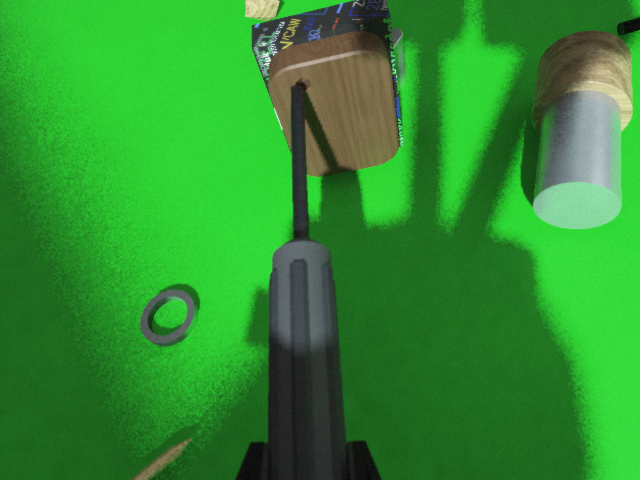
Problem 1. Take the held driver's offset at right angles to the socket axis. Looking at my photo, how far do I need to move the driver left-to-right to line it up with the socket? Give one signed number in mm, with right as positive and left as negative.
+2.7 mm
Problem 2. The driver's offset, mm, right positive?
-2.7 mm
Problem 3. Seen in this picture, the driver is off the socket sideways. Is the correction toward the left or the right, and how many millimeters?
Toward the right, 2.7 mm
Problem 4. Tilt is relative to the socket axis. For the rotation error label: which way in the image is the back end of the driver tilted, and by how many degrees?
Left, 2°
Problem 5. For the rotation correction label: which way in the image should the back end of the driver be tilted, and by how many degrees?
Right, 2°
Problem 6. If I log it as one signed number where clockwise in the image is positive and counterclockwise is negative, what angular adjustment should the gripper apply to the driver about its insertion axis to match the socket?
-13°
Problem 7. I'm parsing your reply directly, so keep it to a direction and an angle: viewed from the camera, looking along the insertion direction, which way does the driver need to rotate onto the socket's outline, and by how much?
counterclockwise 13°
